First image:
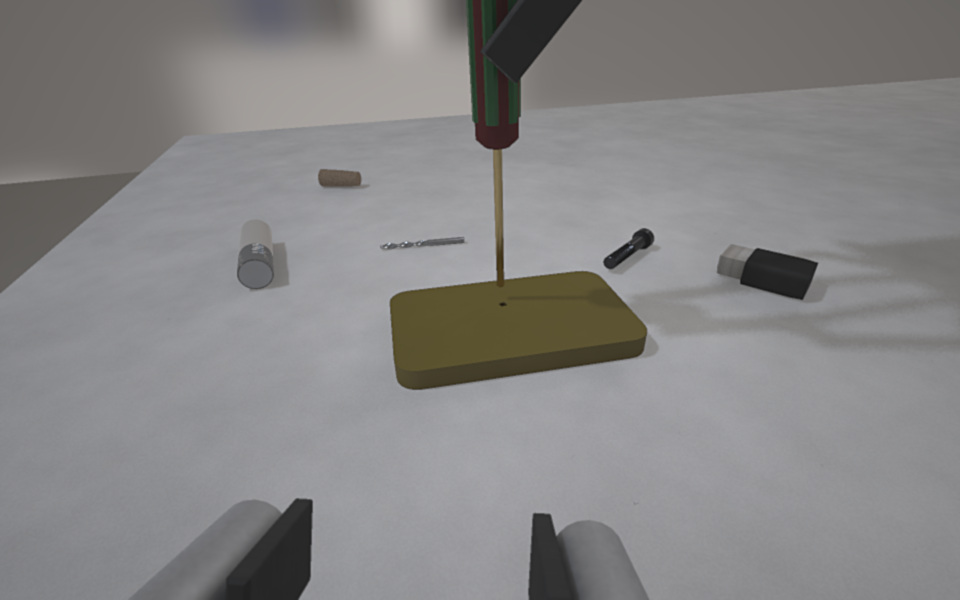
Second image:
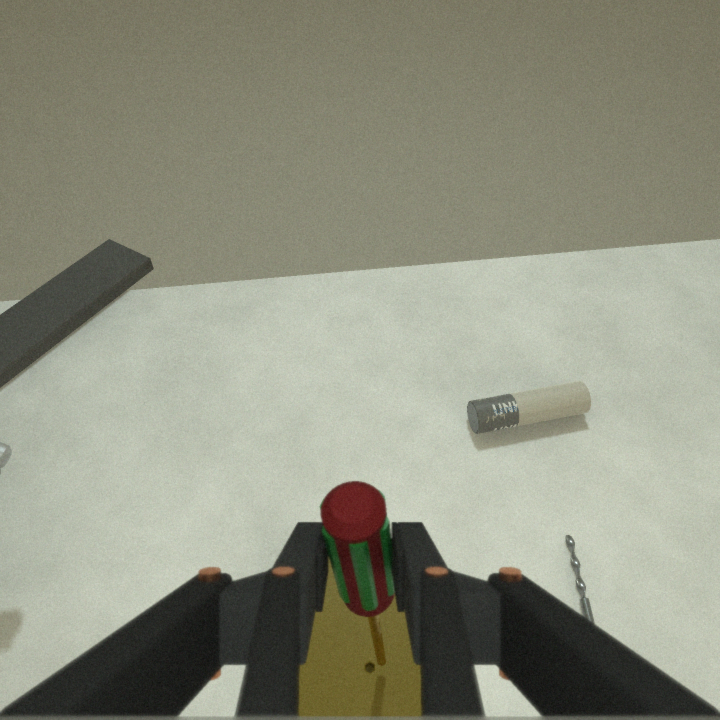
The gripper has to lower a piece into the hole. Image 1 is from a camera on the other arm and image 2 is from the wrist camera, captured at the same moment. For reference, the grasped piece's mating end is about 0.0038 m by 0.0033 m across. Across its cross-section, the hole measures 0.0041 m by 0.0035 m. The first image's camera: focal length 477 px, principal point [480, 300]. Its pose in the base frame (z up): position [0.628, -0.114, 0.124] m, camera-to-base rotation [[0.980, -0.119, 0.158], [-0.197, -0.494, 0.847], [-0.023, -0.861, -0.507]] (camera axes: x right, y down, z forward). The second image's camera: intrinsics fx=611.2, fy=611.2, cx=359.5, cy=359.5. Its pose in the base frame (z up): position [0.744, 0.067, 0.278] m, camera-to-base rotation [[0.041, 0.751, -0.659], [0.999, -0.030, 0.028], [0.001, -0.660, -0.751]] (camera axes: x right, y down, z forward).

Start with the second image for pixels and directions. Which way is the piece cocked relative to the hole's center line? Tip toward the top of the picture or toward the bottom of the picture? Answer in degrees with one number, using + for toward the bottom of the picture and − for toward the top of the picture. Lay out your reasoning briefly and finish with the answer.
Tip at [381, 661]
50 mm back along its center line: [372, 613]
If it were straight, that would be at [385, 618]
The difference has a component of 5.4 px toward the top of the picture
At about 3.04 px/mm, that's 5.4 / 3.04 = 1.8 mm
Its upper end leans asin(1.8 / 50) = 2° that way, so its tip points toward the bottom of the picture
=> 2

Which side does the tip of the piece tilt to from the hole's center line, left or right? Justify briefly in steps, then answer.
Tip at [381, 661]
50 mm back along its center line: [372, 613]
If it were straight, that would be at [385, 618]
The difference has a component of 13.1 px left
At about 2.95 px/mm, that's 13.1 / 2.95 = 4.4 mm
Its upper end leans asin(4.4 / 50) = 5° that way, so its tip points right
=> Right

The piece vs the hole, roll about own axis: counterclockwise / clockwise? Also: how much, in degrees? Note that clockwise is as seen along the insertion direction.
Clockwise, 2°
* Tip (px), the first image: [500, 285]
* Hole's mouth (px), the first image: [503, 303]
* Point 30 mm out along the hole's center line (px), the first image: [503, 245]
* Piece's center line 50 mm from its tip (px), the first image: [498, 185]
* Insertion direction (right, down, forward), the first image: [0.02, 0.86, 0.51]
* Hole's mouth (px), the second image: [369, 667]
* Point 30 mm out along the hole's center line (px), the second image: [370, 644]
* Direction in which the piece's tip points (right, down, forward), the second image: [0.09, 0.68, 0.72]
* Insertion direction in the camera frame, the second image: [0.00, 0.66, 0.75]
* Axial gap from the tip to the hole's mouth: 7.4 mm
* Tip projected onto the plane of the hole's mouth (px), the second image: [381, 666]
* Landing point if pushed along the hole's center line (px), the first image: [500, 299]

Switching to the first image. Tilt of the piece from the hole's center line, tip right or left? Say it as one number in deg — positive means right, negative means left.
1

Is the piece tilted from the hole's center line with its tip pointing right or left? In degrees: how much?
Right, 1°
